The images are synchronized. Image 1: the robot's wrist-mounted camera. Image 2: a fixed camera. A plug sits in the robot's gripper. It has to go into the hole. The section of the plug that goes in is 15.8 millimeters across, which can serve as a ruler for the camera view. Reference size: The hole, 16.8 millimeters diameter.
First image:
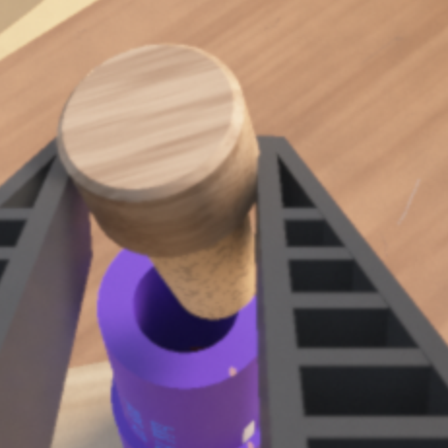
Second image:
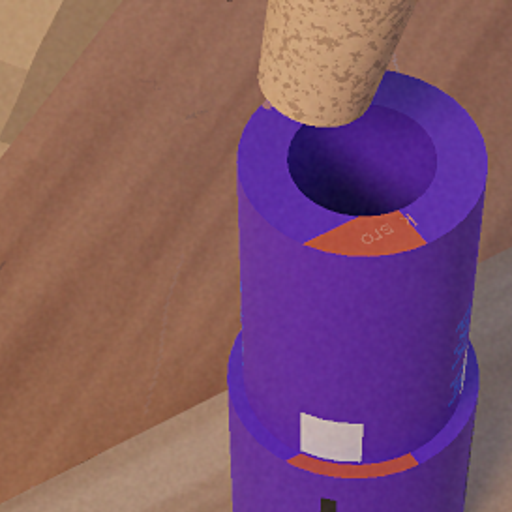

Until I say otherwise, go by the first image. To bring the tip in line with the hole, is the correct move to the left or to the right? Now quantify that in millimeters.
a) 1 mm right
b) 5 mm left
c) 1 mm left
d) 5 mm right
b
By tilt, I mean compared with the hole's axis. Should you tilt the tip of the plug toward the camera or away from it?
away
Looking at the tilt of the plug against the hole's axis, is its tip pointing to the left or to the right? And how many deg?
right, 10°
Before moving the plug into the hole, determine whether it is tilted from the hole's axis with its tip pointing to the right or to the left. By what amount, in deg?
right, 10°
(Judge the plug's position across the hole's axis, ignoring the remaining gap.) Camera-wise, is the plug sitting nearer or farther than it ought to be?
nearer
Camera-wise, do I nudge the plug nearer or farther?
farther
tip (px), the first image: [217, 279]
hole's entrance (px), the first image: [186, 303]
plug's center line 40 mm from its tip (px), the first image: [147, 115]
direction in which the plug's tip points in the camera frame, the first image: [0.18, 0.50, 0.84]
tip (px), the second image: [315, 83]
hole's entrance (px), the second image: [362, 159]
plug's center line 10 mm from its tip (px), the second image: [335, 15]
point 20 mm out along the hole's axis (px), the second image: [367, 29]
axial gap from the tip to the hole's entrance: 12 mm
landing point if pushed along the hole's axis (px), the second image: [314, 160]
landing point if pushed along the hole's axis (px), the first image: [218, 312]
